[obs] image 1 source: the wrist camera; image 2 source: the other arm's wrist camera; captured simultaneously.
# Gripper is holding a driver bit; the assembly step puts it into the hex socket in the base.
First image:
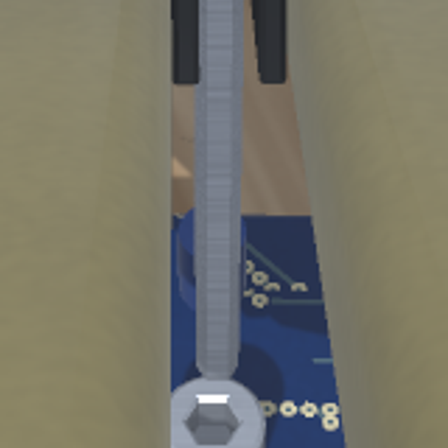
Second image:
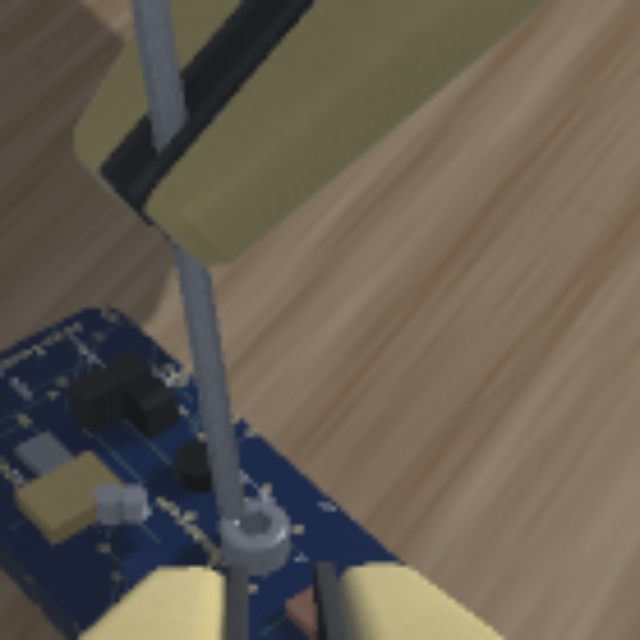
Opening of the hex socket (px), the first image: (212, 420)
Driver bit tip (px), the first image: (217, 366)
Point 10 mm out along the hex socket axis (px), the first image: (212, 348)
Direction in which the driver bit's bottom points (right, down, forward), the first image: [0.01, 0.77, 0.63]
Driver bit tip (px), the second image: (232, 511)
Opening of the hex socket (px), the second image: (253, 522)
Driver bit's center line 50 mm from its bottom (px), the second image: (175, 157)
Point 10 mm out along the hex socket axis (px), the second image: (250, 460)
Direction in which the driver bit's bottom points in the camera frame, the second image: [0.10, 0.61, 0.79]
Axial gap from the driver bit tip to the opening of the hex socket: 3.2 mm
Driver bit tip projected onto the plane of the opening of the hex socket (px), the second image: (233, 531)
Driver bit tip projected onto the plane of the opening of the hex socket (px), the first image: (216, 389)

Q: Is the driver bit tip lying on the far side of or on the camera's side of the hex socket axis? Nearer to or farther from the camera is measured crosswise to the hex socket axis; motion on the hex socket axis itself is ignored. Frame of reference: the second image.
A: Camera's side

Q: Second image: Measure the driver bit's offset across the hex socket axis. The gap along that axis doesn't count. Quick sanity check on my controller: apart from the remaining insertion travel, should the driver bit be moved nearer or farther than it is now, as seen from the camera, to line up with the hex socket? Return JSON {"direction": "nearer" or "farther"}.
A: {"direction": "farther"}

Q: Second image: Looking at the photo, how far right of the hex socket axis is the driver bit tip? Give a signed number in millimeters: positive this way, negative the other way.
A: -2.3

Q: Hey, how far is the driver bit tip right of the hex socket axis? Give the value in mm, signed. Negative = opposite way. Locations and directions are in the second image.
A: -2.3

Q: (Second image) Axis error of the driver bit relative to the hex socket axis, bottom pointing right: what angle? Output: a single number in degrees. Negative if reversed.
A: 4

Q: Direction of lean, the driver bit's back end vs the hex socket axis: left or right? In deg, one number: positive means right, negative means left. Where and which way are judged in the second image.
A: -4

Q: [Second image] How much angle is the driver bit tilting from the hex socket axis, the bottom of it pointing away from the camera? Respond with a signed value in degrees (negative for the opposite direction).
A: 3

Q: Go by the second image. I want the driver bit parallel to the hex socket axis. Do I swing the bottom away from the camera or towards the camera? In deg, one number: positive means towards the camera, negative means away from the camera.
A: 3
